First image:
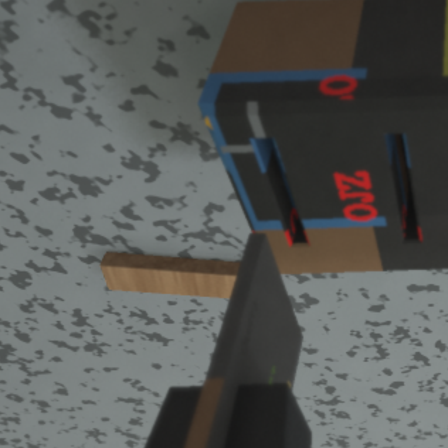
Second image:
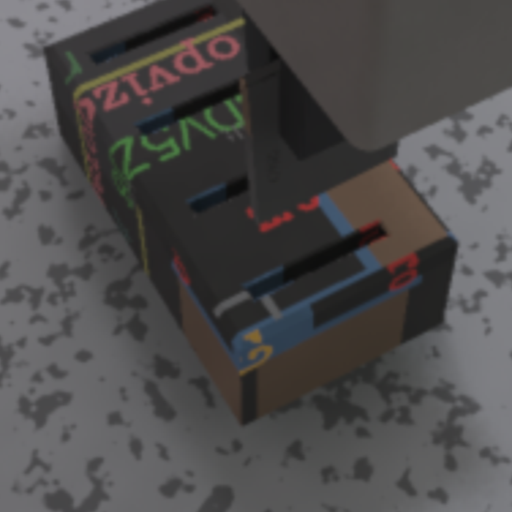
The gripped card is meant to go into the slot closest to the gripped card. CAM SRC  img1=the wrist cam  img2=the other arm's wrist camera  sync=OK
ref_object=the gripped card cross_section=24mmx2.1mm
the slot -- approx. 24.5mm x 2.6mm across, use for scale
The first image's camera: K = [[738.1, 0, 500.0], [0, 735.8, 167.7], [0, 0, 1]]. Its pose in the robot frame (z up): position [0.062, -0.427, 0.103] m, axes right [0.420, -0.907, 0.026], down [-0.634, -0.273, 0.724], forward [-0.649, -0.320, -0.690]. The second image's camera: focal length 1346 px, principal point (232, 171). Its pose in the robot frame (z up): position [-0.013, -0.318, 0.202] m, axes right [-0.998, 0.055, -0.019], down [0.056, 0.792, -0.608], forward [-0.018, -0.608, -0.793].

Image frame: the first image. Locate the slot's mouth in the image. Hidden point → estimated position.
(282, 196)
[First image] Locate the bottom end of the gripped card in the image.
(278, 288)
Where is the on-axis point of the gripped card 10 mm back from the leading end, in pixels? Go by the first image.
(263, 349)
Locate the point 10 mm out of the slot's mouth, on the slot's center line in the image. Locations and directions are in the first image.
(270, 248)
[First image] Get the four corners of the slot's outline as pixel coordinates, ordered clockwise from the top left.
(253, 140), (271, 139), (307, 245), (291, 245)
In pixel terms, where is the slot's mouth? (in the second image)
(317, 259)
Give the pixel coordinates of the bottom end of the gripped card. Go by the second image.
(325, 186)
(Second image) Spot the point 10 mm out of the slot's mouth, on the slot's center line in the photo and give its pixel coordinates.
(319, 222)
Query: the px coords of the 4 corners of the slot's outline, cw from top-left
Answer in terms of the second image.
(245, 286), (379, 221), (388, 233), (253, 298)
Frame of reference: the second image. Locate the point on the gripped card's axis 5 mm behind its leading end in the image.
(325, 166)
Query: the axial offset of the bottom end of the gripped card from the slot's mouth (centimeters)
1.6 cm
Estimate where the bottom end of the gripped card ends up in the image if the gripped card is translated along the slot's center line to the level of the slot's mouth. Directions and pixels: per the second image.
(322, 246)
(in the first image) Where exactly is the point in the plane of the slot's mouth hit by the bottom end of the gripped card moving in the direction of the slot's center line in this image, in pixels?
(297, 204)
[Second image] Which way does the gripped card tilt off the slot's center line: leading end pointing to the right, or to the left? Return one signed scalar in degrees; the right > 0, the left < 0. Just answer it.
+2.3
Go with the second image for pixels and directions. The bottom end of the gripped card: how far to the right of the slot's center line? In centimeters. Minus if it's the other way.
+0.1
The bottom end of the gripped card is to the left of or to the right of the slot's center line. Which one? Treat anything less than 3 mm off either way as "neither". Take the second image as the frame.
neither
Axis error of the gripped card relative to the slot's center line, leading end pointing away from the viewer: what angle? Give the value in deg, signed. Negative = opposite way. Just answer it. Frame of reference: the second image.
+1.9
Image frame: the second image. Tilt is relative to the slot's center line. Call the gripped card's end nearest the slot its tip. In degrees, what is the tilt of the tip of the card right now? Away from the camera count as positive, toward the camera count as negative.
+1.9°
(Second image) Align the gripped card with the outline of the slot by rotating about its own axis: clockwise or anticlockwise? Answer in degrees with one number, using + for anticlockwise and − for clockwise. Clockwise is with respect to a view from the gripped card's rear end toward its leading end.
0.0
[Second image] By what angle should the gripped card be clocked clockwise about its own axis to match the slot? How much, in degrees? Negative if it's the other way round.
0.0
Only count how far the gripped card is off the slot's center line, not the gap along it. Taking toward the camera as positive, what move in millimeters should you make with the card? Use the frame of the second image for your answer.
3 mm
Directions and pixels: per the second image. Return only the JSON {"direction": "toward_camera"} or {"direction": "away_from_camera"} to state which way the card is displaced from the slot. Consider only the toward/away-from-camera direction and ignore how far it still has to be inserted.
{"direction": "away_from_camera"}
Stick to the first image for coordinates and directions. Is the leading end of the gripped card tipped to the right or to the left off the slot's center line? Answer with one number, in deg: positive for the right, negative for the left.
+1.3
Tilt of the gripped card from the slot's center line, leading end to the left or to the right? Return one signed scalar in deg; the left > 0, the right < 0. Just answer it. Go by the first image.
-1.3
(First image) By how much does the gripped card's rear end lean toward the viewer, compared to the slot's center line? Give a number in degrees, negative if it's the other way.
+2.7
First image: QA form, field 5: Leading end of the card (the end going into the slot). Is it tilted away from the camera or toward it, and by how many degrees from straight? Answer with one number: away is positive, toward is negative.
2.7°
